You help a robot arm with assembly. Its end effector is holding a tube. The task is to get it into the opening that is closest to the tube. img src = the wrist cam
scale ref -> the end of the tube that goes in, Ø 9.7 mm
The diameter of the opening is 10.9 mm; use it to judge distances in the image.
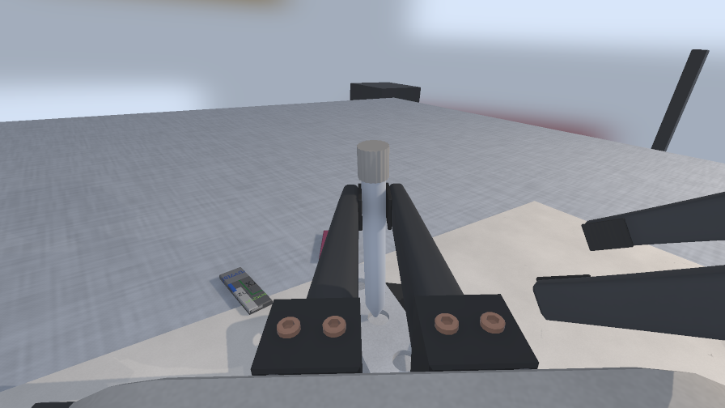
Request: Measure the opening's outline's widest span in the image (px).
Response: 22
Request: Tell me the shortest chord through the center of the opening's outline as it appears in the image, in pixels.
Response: 16
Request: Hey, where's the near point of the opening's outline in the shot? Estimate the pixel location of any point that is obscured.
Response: (378, 325)
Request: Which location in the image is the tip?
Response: (375, 315)
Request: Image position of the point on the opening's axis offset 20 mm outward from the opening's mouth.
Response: (378, 285)
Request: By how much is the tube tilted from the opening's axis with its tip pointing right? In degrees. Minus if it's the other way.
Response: 0
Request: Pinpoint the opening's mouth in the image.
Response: (378, 317)
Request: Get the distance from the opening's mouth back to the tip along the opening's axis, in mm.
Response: 1
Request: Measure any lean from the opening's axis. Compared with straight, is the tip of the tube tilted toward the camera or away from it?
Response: The tip is tilted 4° away from the camera.
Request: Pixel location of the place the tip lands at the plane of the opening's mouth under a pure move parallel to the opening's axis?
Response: (375, 316)
